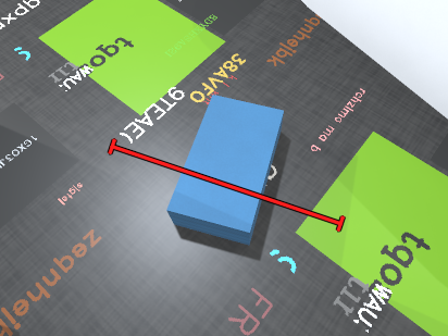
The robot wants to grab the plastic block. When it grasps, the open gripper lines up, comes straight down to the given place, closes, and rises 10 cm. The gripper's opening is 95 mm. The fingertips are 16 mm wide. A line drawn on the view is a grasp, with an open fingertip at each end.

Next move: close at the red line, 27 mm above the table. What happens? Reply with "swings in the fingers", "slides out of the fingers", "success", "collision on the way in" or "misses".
misses
